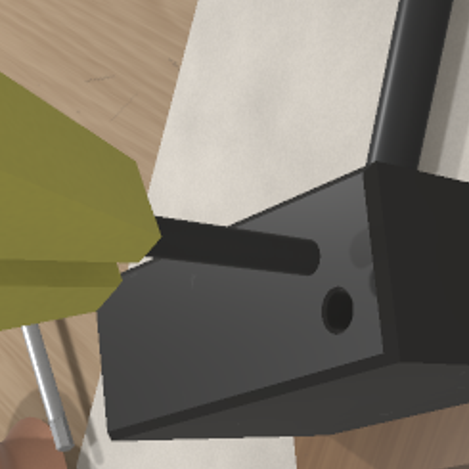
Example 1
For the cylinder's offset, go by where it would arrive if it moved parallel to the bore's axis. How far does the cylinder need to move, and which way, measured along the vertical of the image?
6.1 mm toward the bottom
